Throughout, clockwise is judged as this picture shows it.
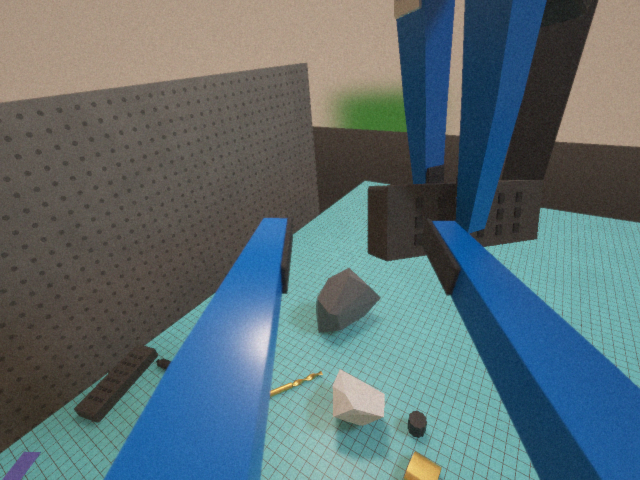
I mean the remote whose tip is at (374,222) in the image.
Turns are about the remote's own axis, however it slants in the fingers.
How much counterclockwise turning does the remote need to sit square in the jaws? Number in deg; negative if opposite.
-10.3
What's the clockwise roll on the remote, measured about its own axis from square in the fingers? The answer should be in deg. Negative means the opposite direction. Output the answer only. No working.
-10.3
